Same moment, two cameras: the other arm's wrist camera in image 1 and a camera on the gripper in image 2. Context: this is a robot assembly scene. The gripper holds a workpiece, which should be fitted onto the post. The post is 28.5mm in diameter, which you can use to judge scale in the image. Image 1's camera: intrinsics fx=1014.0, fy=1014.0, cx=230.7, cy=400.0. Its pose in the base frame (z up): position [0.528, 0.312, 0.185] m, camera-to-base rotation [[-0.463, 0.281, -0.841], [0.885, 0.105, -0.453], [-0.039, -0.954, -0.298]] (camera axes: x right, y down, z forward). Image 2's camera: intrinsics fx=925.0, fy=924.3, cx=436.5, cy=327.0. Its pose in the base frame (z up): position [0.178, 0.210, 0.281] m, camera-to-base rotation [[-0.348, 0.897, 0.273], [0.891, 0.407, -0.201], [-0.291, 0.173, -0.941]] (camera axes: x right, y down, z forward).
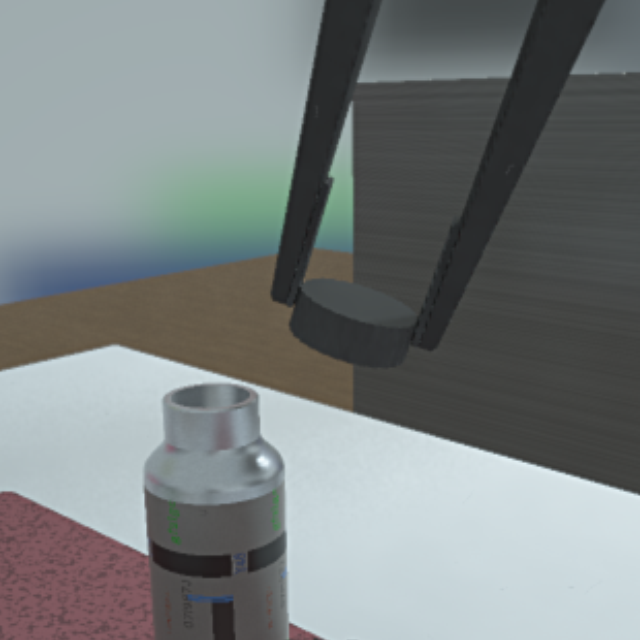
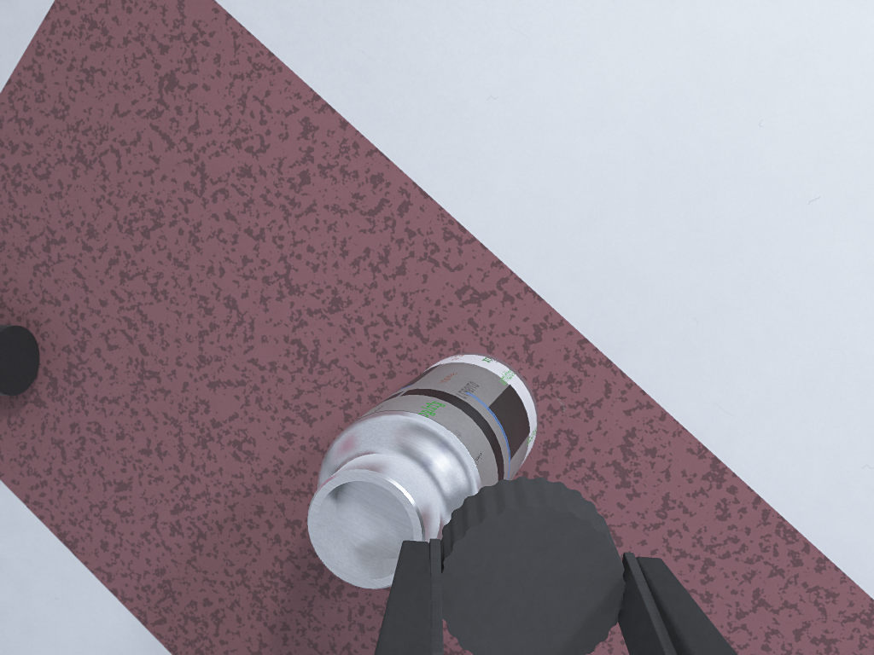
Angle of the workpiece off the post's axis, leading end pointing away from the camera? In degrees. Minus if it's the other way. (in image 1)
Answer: 7

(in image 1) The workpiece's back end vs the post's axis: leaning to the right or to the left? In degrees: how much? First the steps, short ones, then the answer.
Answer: Leading end at x=346, y=341
10 mm back along its center line: x=356, y=309
If it were straight, that would be at x=346, y=307
The difference has a component of 10.3 px to the right
At about 3.53 px/mm, that's 10.3 / 3.53 = 2.9 mm
Its back end leans asin(2.9 / 10) = 17° that way, so its leading end points to the left
So: 17° right

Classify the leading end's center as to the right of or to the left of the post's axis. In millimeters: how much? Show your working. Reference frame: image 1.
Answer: Leading end at x=346, y=341, post at x=210, y=396
Gap along the axis ≈ 14.6 mm
Pushed straight on, it lands at x=346, y=390
Its miss has a component of 136.6 px to the right
Scale that way ≈ 3.42 px/mm
Offset = 136.6 / 3.42 = 39.9 mm
So: 39.9 mm right

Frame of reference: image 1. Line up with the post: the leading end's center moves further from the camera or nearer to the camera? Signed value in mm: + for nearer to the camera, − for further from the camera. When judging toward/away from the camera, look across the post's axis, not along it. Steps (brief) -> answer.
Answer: Image 1: leading end at x=346, y=341, post at x=210, y=396
Image 2: leading end at x=524, y=557, post at x=364, y=530
Let g be the gap along the axis, d the offset away from image 1's camera, and s the offset to the right in image 1
s ≈ 39.9 mm
In image 1 it looks 13.8 mm out along the axis: 0.96 g + 0.29 d - 0.02 s = 13.8
In image 2 it looks -18.2 mm out along the axis: 0.52 g - 0.6 d - 0.61 s = -18.2
Solving: g = 14.5 mm, d = 2.3 mm
So: 2.3
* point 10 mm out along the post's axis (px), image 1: x=208, y=362
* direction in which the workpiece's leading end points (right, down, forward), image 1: [-0.25, 0.88, 0.40]
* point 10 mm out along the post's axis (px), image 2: x=347, y=548
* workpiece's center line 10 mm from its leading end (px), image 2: x=530, y=584
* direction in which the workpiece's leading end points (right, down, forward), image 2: [-0.01, -0.27, 0.96]
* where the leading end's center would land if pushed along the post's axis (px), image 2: x=538, y=529

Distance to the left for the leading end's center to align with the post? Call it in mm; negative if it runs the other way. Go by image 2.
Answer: 39.6
